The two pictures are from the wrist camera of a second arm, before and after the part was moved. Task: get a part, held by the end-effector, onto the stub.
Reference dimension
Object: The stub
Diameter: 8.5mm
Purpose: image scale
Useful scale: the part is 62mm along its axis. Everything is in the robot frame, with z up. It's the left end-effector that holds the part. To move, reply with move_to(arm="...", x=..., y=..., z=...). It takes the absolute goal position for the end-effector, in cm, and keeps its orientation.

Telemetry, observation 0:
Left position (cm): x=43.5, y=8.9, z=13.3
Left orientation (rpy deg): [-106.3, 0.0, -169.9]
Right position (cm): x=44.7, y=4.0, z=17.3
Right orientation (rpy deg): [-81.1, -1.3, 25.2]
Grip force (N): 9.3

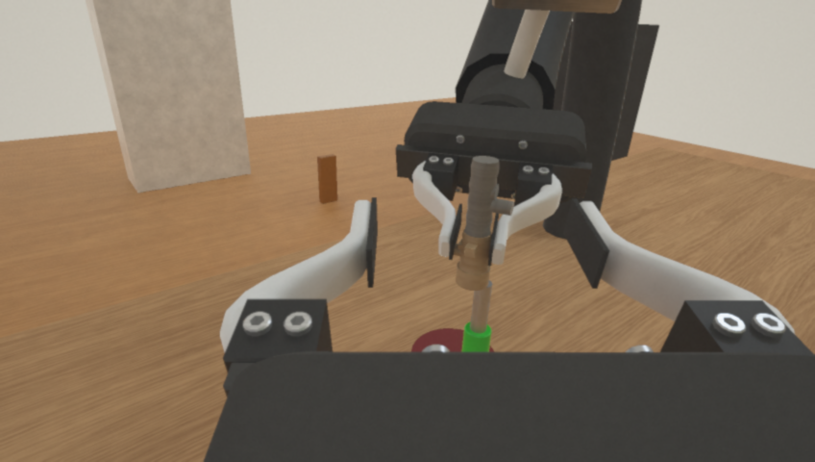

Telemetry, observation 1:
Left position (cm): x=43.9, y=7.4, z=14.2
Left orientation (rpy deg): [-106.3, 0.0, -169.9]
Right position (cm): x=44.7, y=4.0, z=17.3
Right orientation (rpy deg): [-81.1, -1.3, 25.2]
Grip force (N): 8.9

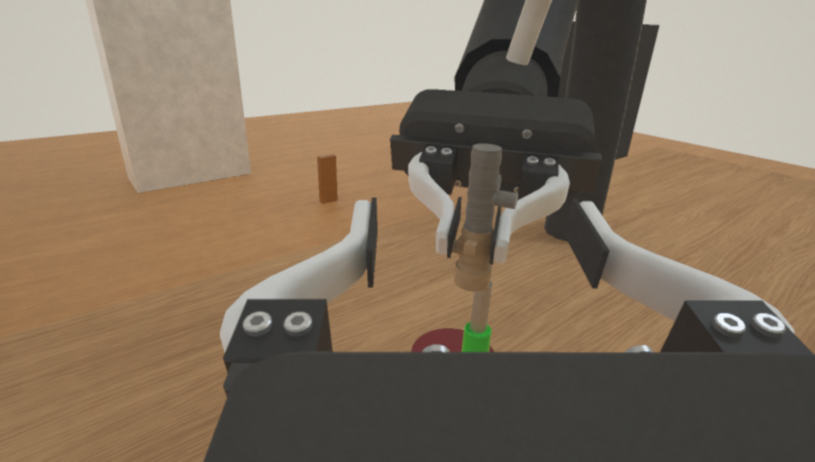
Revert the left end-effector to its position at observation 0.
move_to(arm="left", x=43.5, y=8.9, z=13.3)
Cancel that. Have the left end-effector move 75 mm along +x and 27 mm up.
move_to(arm="left", x=51.4, y=7.4, z=16.9)
